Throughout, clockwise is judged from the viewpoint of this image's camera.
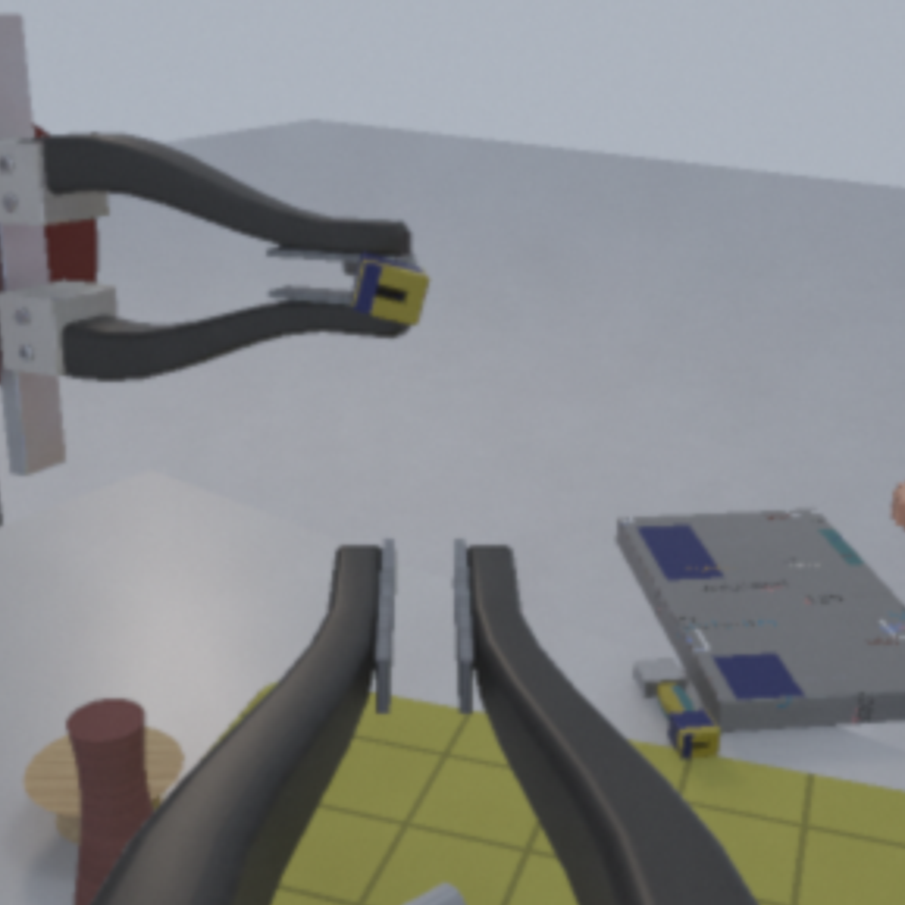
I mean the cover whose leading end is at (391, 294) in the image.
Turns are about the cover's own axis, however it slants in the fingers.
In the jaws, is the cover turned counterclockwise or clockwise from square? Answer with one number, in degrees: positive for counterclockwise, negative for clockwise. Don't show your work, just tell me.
-16
